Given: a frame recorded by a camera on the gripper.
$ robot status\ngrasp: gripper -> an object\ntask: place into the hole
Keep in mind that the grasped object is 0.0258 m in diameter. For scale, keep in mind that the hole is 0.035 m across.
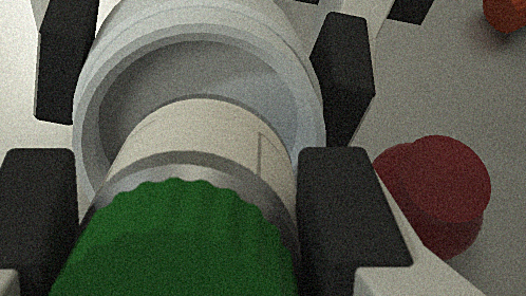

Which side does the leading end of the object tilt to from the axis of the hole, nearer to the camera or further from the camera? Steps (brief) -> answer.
If it were straight, the object would be seen about 27° from end-on
It's seen about 22° from end-on
Its tail end leans 27 - 22 = 5° nearer to the camera, so its leading end points further from the camera
=> further
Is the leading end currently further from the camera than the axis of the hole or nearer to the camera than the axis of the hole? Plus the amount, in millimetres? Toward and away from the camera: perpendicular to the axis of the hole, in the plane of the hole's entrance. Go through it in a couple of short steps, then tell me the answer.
Leading end at (206, 173), hole at (199, 145)
Gap along the axis ≈ 11.4 mm
Pushed straight in, it lands at (204, 141)
Its miss has a component of 3.9 px nearer to the camera
Scale that way ≈ 5.63 px/mm
Offset = 3.9 / 5.63 = 0.7 mm
=> nearer, 0.7 mm
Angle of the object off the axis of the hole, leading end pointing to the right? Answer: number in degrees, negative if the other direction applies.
+6
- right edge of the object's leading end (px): (279, 172)
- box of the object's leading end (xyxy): [134, 103, 278, 240]
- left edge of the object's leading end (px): (134, 174)
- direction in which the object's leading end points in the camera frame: [0.10, -0.17, 0.98]
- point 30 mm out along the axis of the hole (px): (203, 246)
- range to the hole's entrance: 12.6 cm
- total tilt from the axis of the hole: 8°
